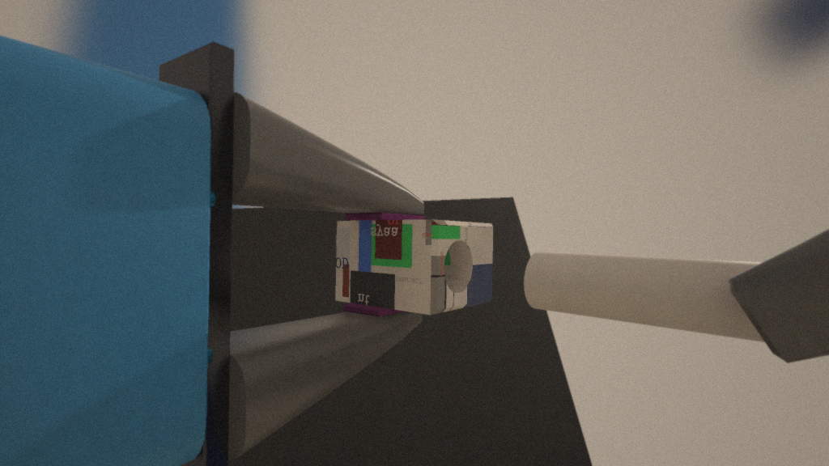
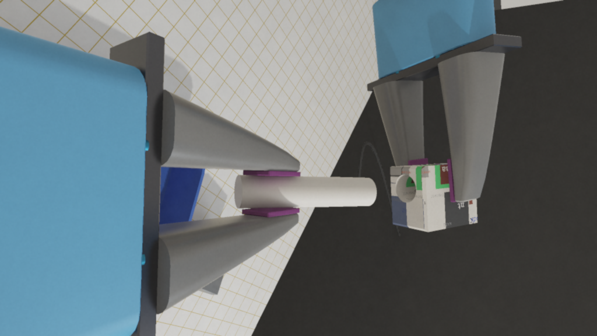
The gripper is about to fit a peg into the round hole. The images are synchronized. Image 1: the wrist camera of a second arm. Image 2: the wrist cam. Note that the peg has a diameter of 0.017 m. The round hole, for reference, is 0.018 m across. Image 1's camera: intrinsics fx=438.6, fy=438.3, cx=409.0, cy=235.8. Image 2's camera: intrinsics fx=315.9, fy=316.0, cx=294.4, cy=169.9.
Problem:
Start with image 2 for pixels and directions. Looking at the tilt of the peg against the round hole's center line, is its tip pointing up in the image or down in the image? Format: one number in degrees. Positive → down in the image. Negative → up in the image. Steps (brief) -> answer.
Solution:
Tip at [367, 191]
50 mm back along its center line: [292, 191]
If it were straight, that would be at [293, 199]
The difference has a component of 8.1 px up in the image
At about 1.84 px/mm, that's 8.1 / 1.84 = 4.4 mm
Its back end leans asin(4.4 / 50) = 5° that way, so its tip points down in the image
Answer: 5
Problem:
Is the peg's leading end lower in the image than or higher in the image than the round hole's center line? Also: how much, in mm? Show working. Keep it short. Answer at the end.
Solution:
Tip at [367, 191], round hole at [405, 188]
Gap along the axis ≈ 27.9 mm
Pushed straight in, it lands at [402, 188]
Its miss has a component of 0.8 px up in the image
Scale that way ≈ 1.56 px/mm
Offset = 0.8 / 1.56 = 0.5 mm
Answer: Higher, 0.5 mm
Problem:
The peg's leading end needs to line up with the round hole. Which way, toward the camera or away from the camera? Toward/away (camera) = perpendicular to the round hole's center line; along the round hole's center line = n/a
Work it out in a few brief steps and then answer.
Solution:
Image 2: tip at [367, 191], round hole at [405, 188]
Image 1: tip at [538, 280], round hole at [459, 266]
Let g be the gap along the axis, d the offset away from image 2's camera, and s the offset downward in image 2
s ≈ -0.5 mm
In image 2 it looks 21.9 mm out along the axis: 0.73 g + 0.69 d = 21.9
In image 1 it looks 2.5 mm across the axis (down is positive): 0.98 d - 0.2 s = 2.5
Solving: g = 27.7 mm, d = 2.4 mm
Answer: Toward
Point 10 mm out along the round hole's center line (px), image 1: [485, 268]
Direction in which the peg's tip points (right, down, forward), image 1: [-0.72, -0.02, 0.69]
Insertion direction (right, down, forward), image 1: [-0.78, -0.01, 0.62]
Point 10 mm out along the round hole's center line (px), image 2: [393, 189]
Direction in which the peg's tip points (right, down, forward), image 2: [0.91, 0.03, 0.41]
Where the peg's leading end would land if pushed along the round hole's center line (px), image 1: [458, 273]
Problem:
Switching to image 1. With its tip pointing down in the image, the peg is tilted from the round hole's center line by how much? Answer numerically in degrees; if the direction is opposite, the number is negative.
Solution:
-1
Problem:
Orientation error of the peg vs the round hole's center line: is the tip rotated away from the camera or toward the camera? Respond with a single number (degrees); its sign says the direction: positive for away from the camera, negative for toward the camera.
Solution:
5
